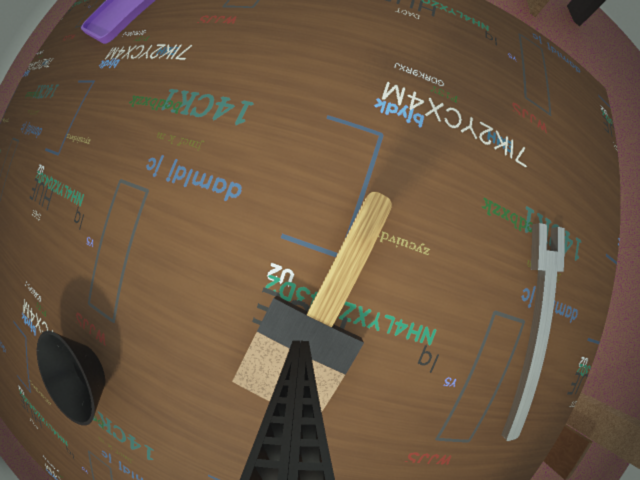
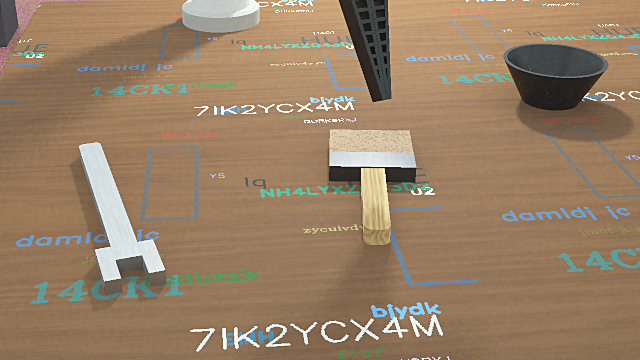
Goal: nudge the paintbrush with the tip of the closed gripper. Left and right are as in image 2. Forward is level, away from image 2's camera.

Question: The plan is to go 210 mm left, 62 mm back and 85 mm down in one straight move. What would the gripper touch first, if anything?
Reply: The table
